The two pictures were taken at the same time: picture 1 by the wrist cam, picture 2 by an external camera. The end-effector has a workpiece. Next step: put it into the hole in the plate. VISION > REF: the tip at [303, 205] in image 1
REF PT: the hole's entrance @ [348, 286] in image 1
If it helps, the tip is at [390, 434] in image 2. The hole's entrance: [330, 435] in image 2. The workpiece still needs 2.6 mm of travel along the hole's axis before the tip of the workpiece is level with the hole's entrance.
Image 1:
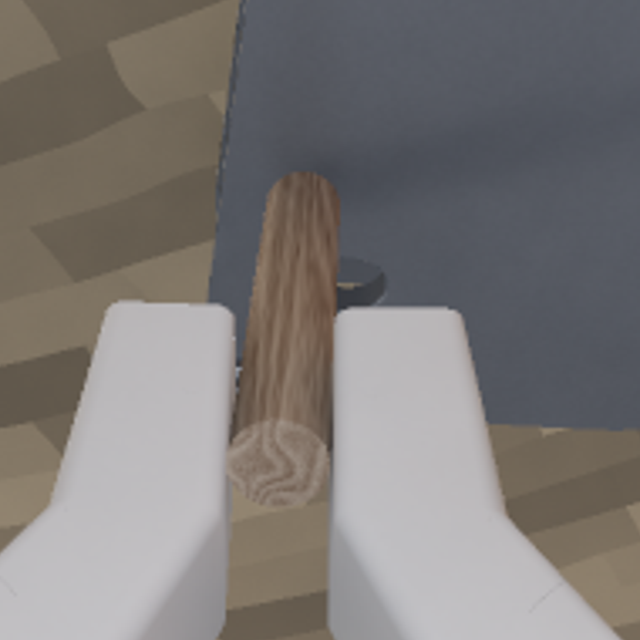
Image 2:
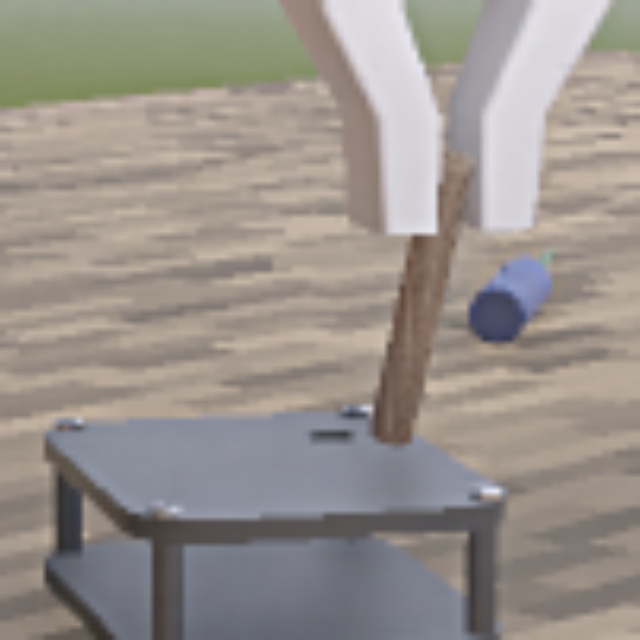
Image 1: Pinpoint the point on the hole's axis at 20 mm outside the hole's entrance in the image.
[349, 427]
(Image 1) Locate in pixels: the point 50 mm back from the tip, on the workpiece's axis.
[279, 450]
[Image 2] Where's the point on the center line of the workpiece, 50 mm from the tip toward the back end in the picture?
[448, 171]
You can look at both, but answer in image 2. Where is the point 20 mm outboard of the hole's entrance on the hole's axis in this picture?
[331, 320]
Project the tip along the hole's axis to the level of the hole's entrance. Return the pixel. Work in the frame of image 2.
[390, 449]
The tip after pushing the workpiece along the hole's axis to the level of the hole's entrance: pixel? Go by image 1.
[303, 188]
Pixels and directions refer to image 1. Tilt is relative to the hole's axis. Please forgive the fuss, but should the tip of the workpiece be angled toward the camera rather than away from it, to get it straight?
Yes
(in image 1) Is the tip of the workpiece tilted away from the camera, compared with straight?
Yes
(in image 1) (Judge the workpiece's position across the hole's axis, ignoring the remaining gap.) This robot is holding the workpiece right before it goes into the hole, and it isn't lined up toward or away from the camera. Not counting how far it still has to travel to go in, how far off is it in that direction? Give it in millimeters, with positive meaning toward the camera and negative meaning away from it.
+14.4 mm
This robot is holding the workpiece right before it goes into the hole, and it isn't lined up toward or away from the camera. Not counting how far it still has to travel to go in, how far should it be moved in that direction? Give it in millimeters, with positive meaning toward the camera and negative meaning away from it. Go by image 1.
-14.4 mm
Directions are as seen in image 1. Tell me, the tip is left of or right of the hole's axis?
Left
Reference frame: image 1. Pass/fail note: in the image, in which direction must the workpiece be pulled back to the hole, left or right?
Right
